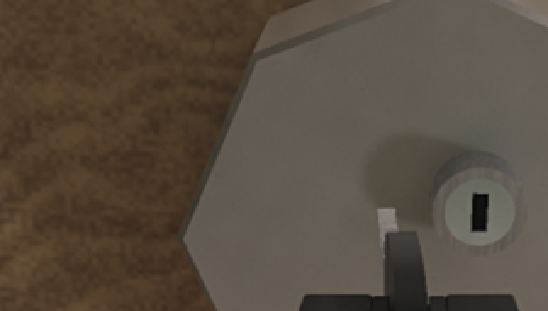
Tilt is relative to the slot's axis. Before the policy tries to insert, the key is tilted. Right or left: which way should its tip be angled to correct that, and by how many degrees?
Right, 4 degrees
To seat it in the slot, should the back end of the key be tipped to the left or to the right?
left
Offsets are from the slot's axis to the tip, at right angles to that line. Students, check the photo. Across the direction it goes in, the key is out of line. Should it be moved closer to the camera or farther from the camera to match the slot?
Farther
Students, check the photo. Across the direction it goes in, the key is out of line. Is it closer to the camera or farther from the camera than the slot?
Closer
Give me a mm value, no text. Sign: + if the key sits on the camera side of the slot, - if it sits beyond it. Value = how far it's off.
12.4
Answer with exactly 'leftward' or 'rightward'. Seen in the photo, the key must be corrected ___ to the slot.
rightward
